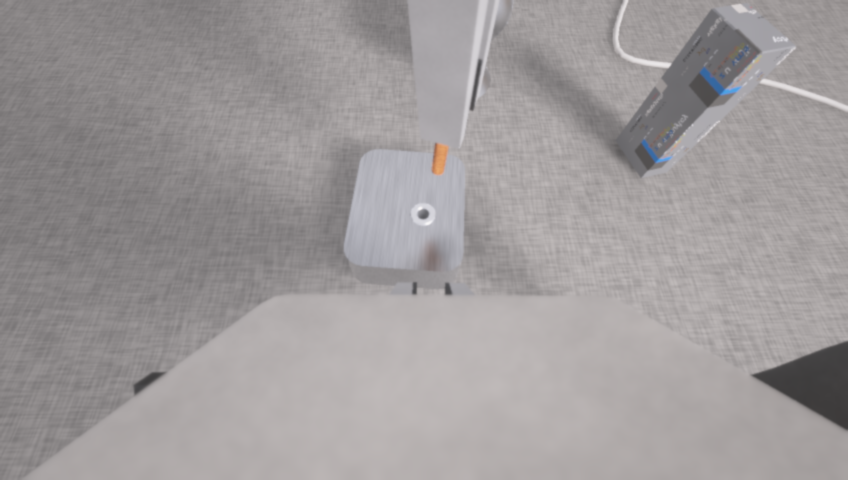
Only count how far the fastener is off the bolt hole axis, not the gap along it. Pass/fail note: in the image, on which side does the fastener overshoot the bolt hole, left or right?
Right
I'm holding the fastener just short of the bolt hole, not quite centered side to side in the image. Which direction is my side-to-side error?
Rightward.
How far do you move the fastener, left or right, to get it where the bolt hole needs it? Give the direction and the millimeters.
5.6 mm left
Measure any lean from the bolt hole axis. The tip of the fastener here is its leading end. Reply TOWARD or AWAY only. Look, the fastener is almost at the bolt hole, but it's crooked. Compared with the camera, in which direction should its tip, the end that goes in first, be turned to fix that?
AWAY
